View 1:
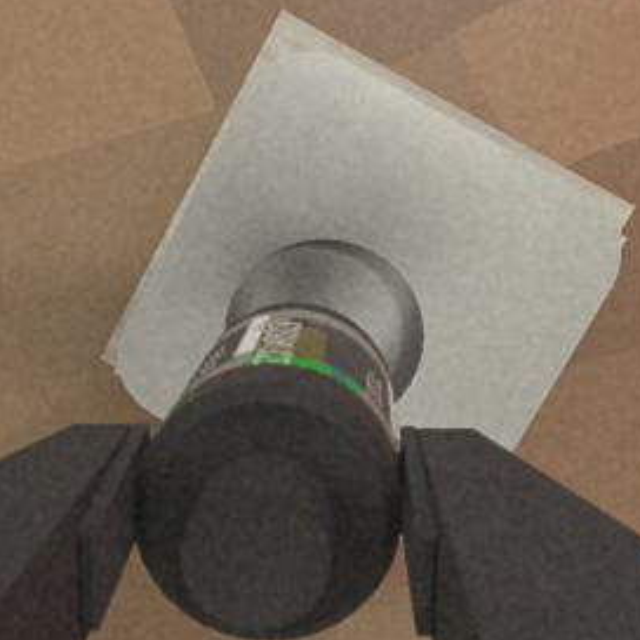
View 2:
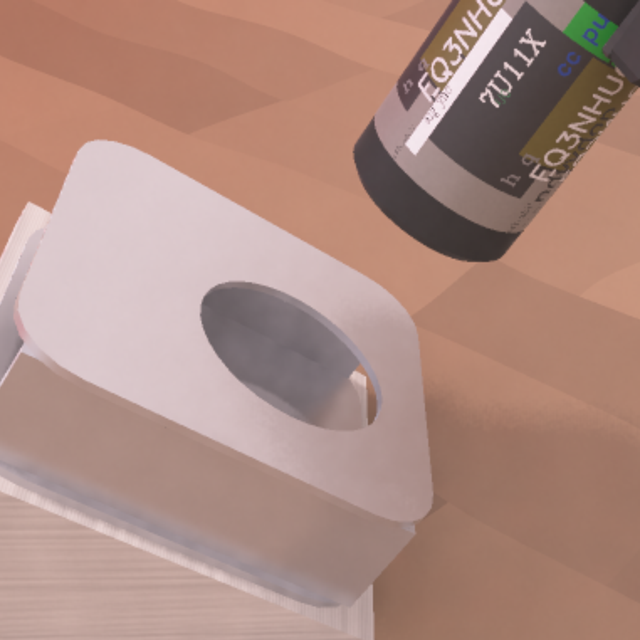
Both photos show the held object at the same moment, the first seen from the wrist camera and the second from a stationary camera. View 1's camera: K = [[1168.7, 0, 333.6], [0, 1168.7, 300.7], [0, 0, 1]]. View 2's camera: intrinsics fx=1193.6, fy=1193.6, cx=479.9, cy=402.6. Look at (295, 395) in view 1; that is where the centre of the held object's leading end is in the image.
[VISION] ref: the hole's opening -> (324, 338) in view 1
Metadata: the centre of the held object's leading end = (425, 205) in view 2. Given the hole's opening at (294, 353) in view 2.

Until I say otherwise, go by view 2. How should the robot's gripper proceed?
Swing the held object's tail end 3° away from the camera, pivoting on its leading end. Shift the held object 3 mm left and 3 mm away from the camera. Then guide it straight in.
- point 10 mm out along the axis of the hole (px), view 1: (323, 350)
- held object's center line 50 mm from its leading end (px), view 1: (270, 496)
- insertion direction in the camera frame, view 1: [0.00, -0.21, 0.98]
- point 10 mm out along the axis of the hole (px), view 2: (322, 316)
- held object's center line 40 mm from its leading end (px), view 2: (566, 15)
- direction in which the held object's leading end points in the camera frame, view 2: [-0.57, 0.66, 0.48]
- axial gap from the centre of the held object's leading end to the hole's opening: 41 mm
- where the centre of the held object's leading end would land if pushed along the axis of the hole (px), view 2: (302, 369)
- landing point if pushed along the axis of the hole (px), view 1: (302, 337)
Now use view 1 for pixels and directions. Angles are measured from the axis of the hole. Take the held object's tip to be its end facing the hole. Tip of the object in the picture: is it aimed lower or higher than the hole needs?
lower
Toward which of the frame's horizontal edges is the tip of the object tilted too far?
Toward the bottom edge
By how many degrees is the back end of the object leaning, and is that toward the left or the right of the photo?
2°, toward the left.
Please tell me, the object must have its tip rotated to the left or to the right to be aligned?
To the left.
